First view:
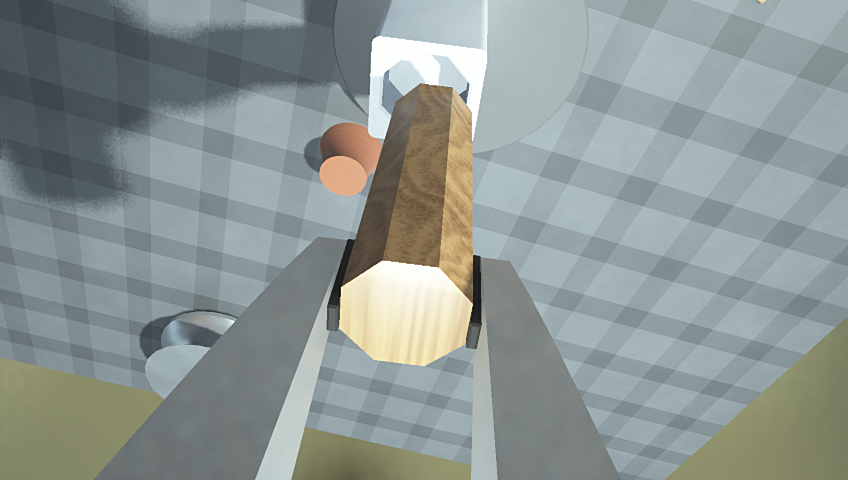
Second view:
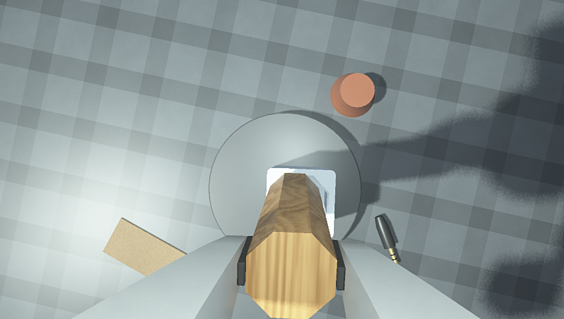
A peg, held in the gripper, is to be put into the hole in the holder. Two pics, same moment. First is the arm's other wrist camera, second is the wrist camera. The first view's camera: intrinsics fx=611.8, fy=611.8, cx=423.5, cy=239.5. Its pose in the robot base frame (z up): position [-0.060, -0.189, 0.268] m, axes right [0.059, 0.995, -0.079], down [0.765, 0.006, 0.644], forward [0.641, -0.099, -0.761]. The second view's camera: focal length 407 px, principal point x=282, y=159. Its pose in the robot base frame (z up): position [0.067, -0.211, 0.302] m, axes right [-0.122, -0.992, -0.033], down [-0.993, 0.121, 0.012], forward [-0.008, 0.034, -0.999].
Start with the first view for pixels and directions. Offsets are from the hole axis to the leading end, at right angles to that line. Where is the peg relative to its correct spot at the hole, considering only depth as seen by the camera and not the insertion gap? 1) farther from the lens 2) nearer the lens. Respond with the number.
1

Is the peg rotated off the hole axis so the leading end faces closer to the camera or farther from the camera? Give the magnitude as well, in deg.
7° farther

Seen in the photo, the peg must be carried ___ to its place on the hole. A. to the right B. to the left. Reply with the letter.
B

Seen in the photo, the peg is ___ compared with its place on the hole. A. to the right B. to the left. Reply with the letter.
A
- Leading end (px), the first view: x=432, y=122
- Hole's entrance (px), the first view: x=424, y=96
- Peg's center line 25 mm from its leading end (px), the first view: x=427, y=153
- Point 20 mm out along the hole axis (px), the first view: x=419, y=124
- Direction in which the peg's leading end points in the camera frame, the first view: [0.07, -0.55, 0.83]
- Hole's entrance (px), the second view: x=300, y=203
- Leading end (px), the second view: x=293, y=197
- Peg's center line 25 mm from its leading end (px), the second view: x=293, y=208
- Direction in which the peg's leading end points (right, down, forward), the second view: [0.04, -0.13, 0.99]
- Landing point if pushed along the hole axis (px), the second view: x=293, y=195
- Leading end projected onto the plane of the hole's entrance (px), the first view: x=433, y=108
